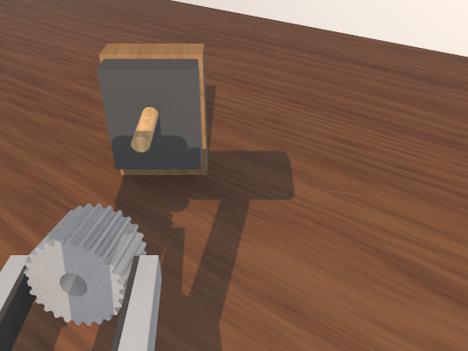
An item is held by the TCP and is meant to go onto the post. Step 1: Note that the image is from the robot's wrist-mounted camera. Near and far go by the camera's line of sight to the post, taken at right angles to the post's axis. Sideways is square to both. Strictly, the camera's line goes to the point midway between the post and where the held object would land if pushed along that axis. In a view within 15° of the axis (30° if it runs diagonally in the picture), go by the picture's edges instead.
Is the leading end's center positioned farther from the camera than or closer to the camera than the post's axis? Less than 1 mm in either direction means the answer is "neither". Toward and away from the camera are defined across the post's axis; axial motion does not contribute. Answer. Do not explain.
Farther
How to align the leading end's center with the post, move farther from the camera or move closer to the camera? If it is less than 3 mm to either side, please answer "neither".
Closer
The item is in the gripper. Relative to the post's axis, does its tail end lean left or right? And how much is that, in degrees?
Left, 12°
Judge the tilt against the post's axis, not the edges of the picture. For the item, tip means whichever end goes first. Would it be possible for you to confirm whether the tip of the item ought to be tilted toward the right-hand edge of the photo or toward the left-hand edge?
It ought to be tilted toward the left-hand edge.
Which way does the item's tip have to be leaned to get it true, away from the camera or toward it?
Toward
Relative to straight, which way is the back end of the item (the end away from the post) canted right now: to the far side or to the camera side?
Camera side
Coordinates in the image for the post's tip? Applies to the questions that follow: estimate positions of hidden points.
[140, 145]
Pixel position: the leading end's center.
[102, 243]
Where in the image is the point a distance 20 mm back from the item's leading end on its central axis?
[76, 280]
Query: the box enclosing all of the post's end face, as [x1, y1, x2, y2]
[132, 139, 147, 152]
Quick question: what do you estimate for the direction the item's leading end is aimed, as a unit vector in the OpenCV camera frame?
[0.13, -0.34, 0.93]
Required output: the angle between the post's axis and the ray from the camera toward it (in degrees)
37°
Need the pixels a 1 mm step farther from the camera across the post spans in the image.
1.7
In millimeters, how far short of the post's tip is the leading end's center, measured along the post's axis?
48.1 mm
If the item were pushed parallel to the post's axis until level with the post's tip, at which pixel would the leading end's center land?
[129, 164]
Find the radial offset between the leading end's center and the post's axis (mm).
12.7 mm
